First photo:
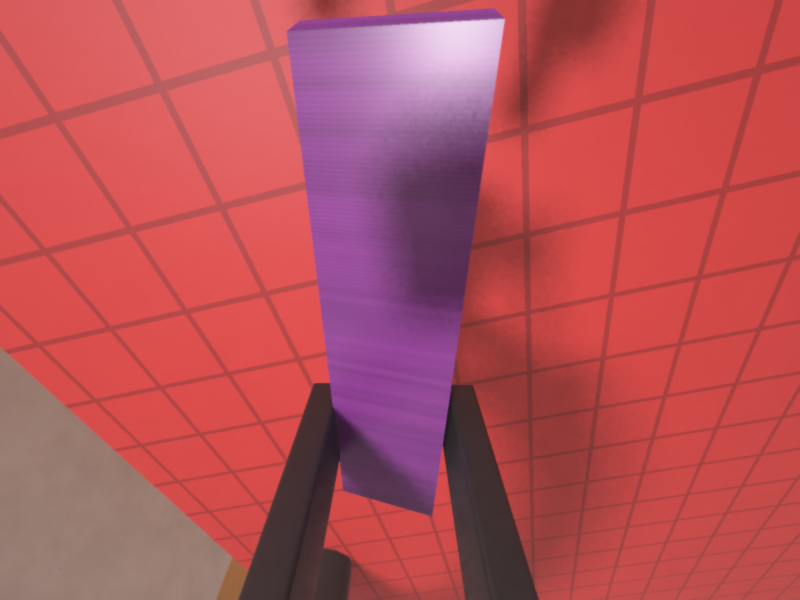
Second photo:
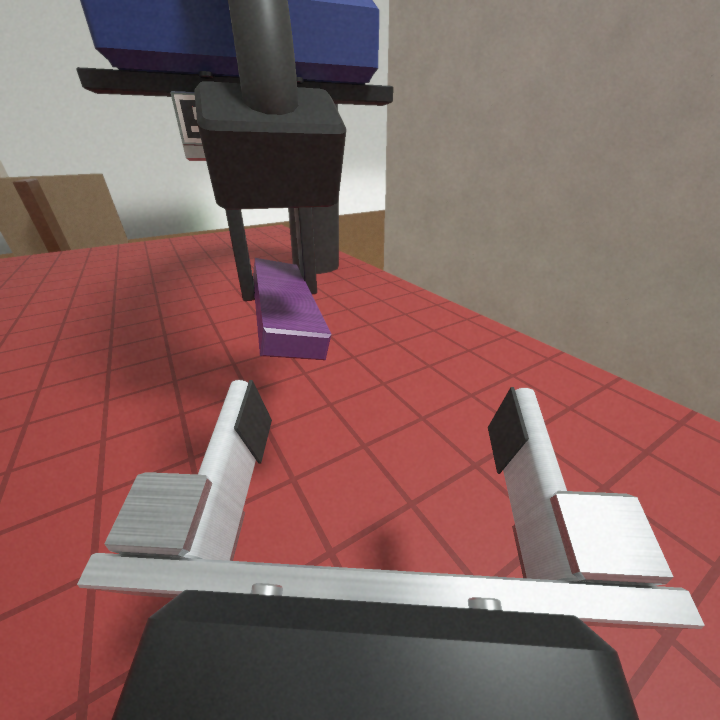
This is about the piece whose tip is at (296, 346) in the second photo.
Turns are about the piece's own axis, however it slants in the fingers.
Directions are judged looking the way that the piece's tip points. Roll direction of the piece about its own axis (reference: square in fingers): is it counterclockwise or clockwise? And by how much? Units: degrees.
Counterclockwise, 14.3°
